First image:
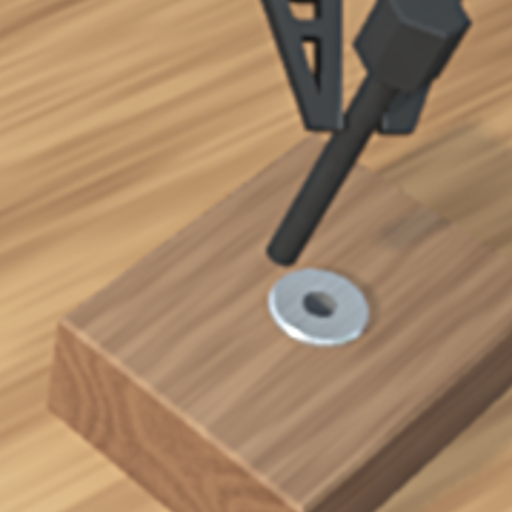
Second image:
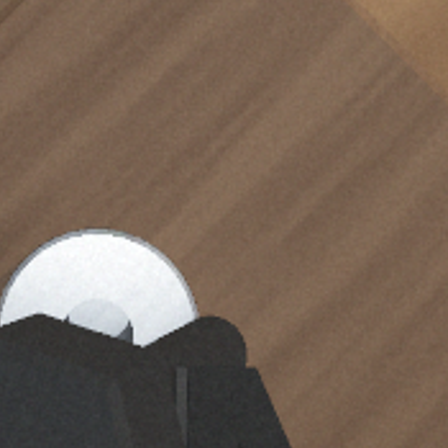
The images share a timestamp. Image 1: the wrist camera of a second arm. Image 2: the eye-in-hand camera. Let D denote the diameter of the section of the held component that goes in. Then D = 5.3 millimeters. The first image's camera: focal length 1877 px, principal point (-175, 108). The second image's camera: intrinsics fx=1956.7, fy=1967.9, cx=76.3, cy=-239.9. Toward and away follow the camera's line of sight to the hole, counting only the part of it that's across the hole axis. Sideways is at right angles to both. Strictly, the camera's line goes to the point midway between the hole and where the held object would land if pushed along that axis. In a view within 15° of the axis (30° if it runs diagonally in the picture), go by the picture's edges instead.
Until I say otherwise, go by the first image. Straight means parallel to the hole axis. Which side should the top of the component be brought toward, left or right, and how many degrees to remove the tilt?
Left, 12°
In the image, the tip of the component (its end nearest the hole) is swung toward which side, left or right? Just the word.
left
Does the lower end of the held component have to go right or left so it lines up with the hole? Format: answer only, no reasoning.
right
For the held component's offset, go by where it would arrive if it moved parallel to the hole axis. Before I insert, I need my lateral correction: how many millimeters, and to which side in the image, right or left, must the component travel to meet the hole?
8 mm, right
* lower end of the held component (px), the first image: (281, 254)
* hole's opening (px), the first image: (319, 304)
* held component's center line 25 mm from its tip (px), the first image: (342, 150)
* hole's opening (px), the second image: (97, 336)
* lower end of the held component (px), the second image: (210, 353)
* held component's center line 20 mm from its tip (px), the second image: (159, 387)
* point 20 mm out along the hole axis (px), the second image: (94, 370)
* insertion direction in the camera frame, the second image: [0.02, 0.17, 0.98]
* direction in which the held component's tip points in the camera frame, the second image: [0.23, 0.18, 0.96]
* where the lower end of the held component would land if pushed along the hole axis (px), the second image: (203, 334)
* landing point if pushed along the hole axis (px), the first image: (269, 303)
